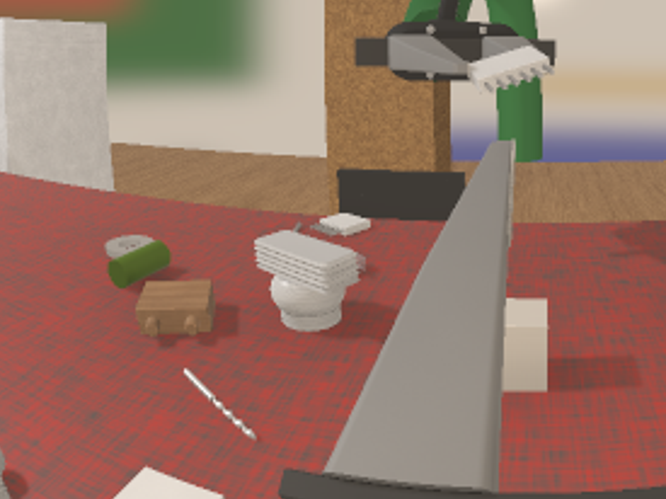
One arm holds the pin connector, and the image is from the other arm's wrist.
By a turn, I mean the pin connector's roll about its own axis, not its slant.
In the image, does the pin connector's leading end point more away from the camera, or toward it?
Toward

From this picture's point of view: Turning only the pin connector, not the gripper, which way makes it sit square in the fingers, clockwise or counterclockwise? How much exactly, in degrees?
Clockwise, 17°
